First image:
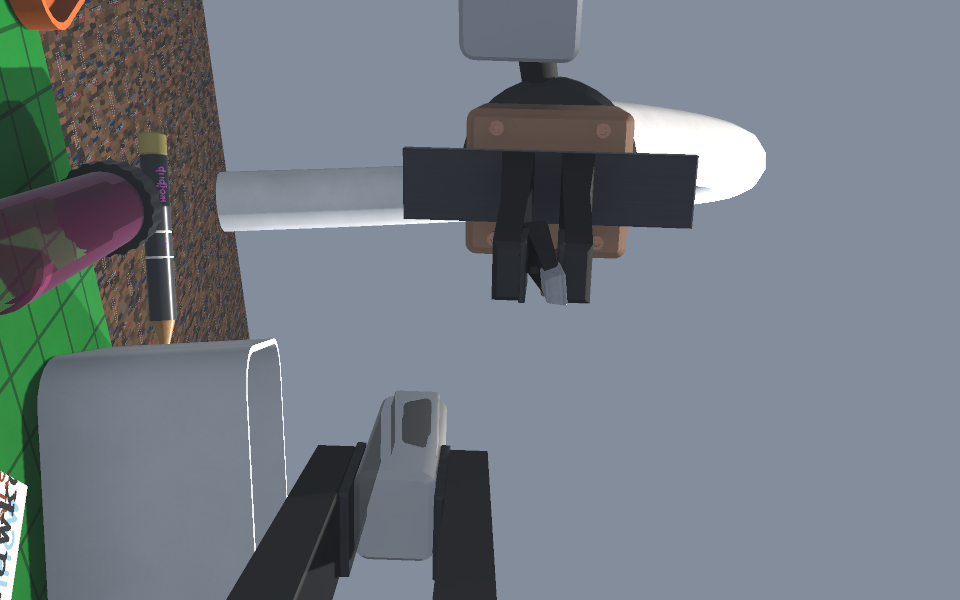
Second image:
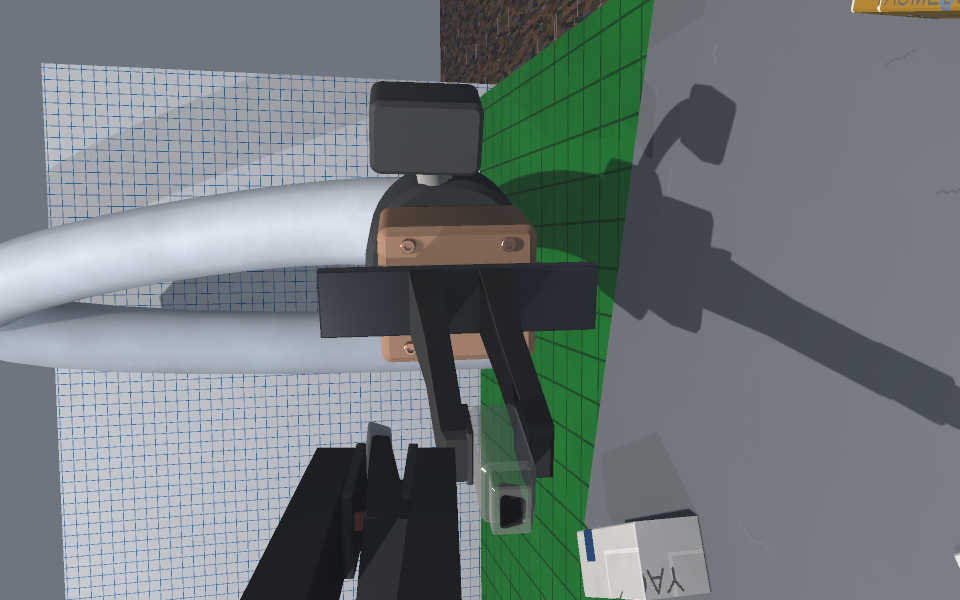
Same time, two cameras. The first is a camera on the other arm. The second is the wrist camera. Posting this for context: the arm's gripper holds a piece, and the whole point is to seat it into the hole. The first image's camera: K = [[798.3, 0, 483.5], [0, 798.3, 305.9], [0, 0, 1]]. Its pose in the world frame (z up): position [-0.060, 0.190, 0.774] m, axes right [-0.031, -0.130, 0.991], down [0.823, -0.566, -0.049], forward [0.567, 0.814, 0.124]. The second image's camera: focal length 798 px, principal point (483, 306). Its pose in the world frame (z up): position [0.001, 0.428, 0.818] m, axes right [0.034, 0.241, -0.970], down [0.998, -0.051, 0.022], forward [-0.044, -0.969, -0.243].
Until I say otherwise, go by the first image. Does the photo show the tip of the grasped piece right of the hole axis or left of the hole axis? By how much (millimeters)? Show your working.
Tip at (556, 290), hole at (417, 417)
Gap along the axis ≈ 9.9 mm
Pushed straight in, it lands at (560, 305)
Its miss has a component of 142.1 px right
Scale that way ≈ 6.12 px/mm
Offset = 142.1 / 6.12 = 23.2 mm
=> Right, 23.2 mm
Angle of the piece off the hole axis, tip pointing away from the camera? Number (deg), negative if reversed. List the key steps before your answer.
Tip at (556, 290)
30 mm back along its center line: (538, 250)
If it were straight, that would be at (544, 256)
The difference has a component of 5.4 px towards the camera
At about 4.72 px/mm, that's 5.4 / 4.72 = 1.1 mm
Its back end leans asin(1.1 / 30) = 2° that way, so its tip points away from the camera
=> 2
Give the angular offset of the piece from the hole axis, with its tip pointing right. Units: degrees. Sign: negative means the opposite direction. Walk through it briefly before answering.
Tip at (556, 290)
30 mm back along its center line: (538, 250)
If it were straight, that would be at (544, 256)
The difference has a component of 6.2 px left
At about 4.8 px/mm, that's 6.2 / 4.8 = 1.3 mm
Its back end leans asin(1.3 / 30) = 2° that way, so its tip points right
=> 2
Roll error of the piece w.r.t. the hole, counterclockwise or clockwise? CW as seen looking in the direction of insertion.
Clockwise
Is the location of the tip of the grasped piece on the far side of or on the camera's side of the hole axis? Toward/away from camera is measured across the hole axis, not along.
Camera's side
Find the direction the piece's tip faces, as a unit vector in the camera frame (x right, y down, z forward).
[0.03, 0.29, -0.96]
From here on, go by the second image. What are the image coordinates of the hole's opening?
(512, 511)
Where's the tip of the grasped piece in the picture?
(378, 438)
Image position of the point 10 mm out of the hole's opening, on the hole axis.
(520, 543)
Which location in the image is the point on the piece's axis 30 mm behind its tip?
(382, 542)
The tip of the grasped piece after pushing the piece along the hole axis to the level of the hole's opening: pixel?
(379, 412)
